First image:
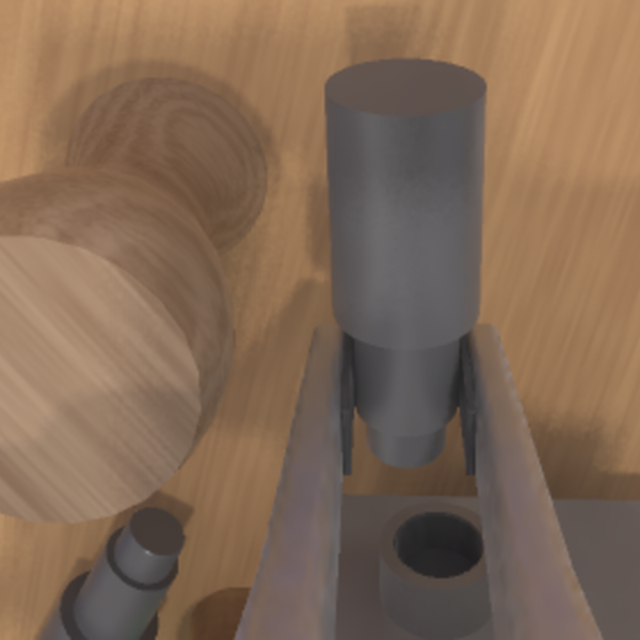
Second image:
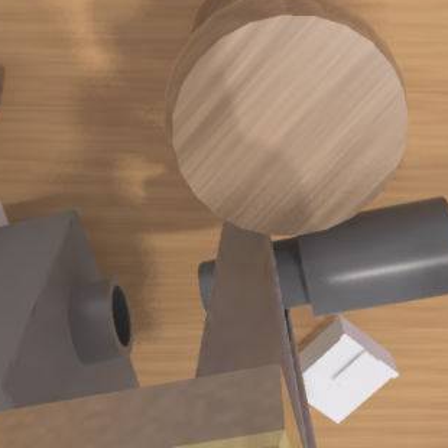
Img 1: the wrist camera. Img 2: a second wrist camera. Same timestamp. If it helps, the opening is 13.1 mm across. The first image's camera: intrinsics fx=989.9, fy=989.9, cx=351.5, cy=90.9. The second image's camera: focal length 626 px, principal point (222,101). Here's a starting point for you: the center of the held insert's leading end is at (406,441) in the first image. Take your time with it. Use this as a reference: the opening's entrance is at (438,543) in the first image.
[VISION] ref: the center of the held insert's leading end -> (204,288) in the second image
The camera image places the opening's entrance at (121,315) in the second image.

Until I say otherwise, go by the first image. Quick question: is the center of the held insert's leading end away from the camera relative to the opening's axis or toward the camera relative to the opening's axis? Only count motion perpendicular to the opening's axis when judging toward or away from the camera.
Toward
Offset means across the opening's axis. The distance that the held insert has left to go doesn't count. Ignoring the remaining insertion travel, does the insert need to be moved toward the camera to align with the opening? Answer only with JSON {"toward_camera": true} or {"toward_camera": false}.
{"toward_camera": false}
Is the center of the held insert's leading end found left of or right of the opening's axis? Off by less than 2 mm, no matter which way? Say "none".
Left
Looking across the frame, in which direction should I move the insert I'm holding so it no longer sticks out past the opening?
To the right.
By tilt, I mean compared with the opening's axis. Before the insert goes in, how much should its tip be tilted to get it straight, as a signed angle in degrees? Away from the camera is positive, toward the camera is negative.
-3°
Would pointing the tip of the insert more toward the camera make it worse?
No
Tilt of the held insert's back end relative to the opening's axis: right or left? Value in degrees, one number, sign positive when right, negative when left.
0
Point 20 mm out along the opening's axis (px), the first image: (439,432)
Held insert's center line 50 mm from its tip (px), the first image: (405,120)
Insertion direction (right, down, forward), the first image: [0.02, 0.95, 0.30]
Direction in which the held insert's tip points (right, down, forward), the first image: [0.02, 0.93, 0.36]
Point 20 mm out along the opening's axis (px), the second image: (204,297)
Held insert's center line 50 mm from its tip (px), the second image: (430,246)
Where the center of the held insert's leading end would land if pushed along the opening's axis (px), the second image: (113,308)
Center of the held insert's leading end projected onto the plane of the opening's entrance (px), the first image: (406,560)
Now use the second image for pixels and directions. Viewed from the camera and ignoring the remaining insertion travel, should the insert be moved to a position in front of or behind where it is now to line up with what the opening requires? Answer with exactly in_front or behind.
behind
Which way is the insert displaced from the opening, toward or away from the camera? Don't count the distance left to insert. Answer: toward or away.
toward
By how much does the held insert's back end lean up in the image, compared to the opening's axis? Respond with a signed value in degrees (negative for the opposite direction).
-2
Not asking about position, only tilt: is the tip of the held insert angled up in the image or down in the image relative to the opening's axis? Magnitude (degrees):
Up, 2°
